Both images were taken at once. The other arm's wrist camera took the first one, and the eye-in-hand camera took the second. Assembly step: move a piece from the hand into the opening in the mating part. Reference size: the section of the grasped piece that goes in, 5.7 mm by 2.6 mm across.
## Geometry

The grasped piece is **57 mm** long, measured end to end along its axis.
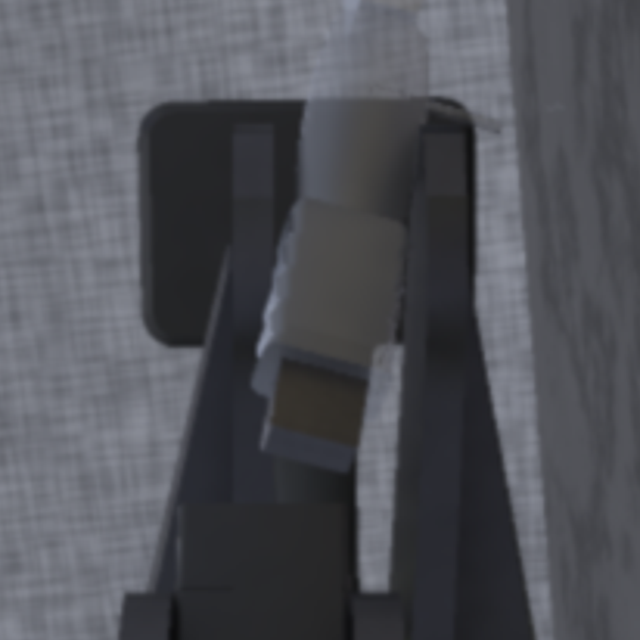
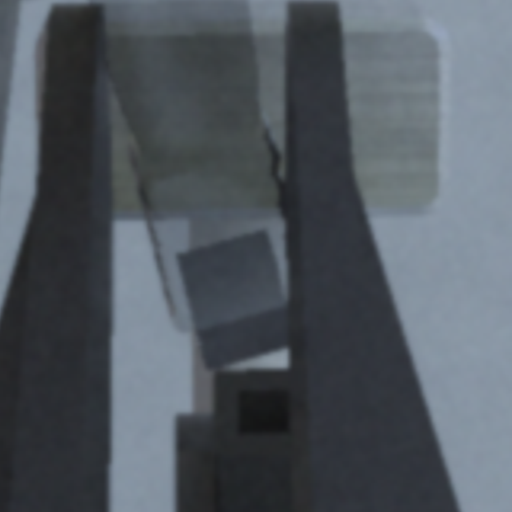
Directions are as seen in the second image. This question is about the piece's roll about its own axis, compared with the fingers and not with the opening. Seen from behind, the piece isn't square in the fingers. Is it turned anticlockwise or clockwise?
anticlockwise
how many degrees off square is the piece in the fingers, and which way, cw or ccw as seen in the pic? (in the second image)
14° ccw
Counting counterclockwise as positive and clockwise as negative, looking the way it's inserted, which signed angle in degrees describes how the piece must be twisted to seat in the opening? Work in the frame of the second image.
-14°
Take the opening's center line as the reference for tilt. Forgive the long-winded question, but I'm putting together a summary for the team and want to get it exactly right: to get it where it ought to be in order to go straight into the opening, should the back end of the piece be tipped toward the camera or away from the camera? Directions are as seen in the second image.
Toward
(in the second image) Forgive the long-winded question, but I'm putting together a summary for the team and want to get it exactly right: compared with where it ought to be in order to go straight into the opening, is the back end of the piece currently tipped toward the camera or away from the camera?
Away
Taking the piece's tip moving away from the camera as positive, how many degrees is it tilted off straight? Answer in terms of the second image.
-2°
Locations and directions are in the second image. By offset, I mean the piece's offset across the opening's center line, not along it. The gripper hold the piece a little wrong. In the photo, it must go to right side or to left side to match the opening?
Right side
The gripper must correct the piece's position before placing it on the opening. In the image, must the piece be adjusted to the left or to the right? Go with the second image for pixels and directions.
To the right
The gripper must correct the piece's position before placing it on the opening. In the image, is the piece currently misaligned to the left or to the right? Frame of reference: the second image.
To the left
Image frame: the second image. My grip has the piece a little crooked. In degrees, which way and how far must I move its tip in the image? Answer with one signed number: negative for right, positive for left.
8°
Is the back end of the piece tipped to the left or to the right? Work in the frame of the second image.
left
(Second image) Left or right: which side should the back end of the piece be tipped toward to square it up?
Right
